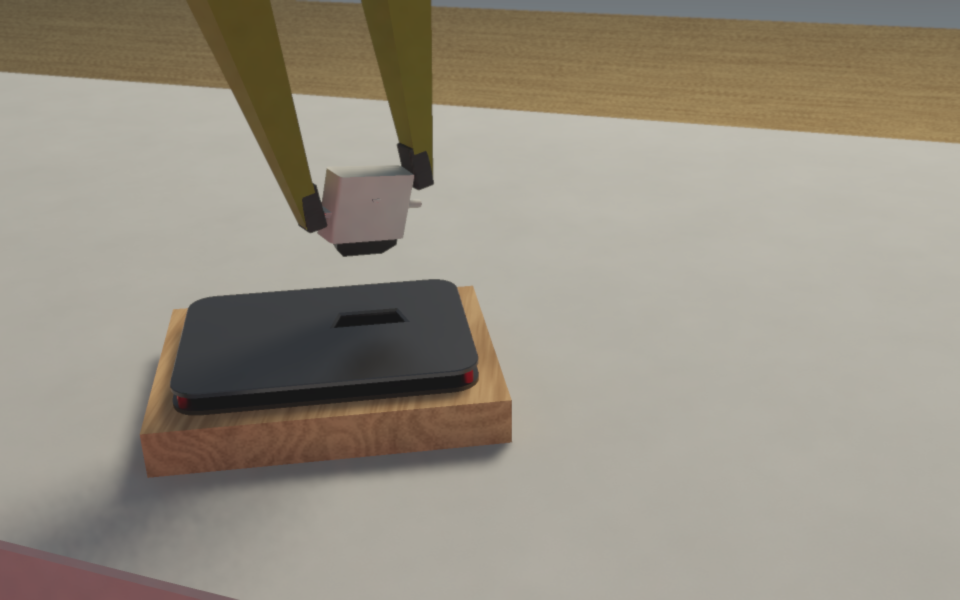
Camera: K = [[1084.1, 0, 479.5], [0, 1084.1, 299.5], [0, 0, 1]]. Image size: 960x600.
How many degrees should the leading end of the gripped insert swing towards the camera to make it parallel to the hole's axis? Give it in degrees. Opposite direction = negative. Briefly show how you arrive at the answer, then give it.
If it were straight, the gripped insert would be seen about 68° from end-on
It's seen about 69° from end-on
Its tail end leans 69 - 68 = 1° further from the camera, so its leading end points nearer to the camera
Answer: -1
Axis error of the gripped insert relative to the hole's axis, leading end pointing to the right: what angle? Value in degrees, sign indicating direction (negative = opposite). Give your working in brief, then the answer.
Leading end at [358, 251]
30 mm back along its center line: [368, 187]
If it were straight, that would be at [353, 186]
The difference has a component of 15.3 px to the right
At about 2.35 px/mm, that's 15.3 / 2.35 = 6.5 mm
Its tail end leans asin(6.5 / 30) = 13° that way, so its leading end points to the left
Answer: -13
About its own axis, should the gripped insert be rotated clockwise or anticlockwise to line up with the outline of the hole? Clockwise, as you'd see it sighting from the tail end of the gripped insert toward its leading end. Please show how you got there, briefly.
Across its leading end, its midline runs from [338, 253] to [377, 250]
Matched to the hole, that would run from [335, 248] to [380, 254]
So it's rolled about 29° anticlockwise
Answer: clockwise
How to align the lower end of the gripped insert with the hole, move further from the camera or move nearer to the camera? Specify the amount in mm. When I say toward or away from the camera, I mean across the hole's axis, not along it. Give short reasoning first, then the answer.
Leading end at [358, 251], hole at [369, 317]
Gap along the axis ≈ 25.4 mm
Pushed straight in, it lands at [362, 304]
Its miss has a component of 13.9 px further from the camera
Scale that way ≈ 0.96 px/mm
Offset = 13.9 / 0.96 = 14.5 mm
Answer: 14.5 mm nearer
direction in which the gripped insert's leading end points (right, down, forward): [-0.19, 0.90, 0.38]
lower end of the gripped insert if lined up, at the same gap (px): [365, 264]
